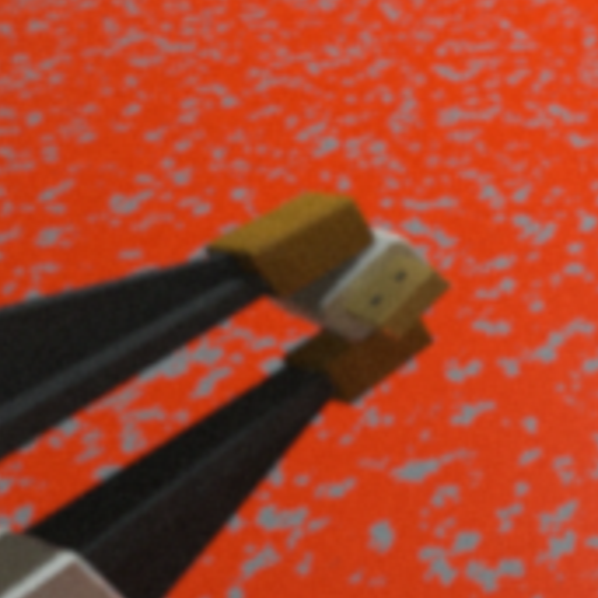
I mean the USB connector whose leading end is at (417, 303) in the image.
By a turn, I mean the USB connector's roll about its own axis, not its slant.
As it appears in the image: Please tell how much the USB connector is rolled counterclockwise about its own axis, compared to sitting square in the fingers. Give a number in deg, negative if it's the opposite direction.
17
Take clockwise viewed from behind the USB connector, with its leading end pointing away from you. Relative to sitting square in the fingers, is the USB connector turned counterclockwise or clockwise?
clockwise
